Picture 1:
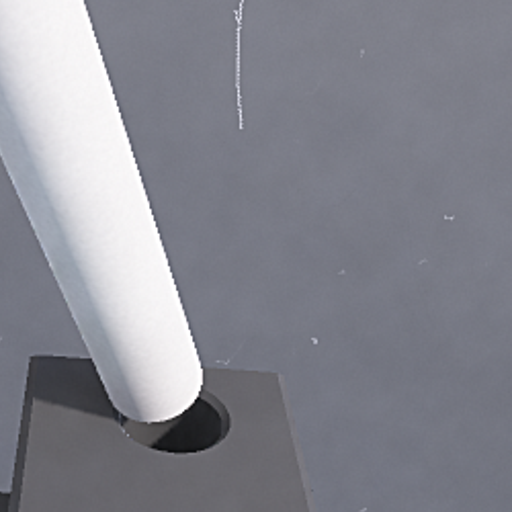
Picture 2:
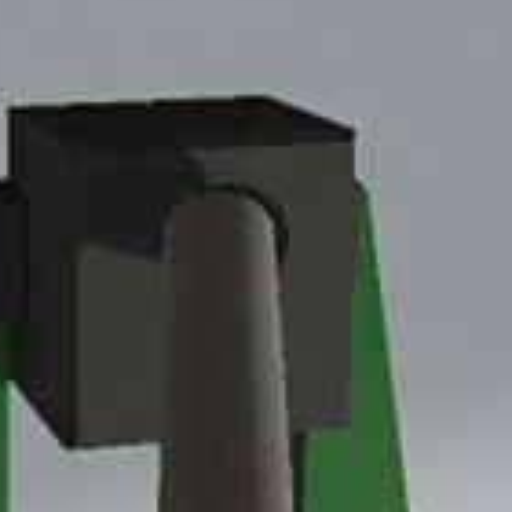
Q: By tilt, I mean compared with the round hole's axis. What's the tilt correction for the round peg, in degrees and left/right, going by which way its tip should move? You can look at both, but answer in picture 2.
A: 17° left

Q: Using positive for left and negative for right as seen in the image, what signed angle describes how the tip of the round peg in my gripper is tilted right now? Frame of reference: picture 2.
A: -17°

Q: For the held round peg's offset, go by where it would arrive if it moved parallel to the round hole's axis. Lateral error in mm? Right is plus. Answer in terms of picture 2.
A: -2.4 mm

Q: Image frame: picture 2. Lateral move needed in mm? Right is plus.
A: 2.4 mm

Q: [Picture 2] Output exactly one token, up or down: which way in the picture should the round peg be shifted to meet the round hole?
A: down

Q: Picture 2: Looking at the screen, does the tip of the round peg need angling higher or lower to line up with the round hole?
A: Lower
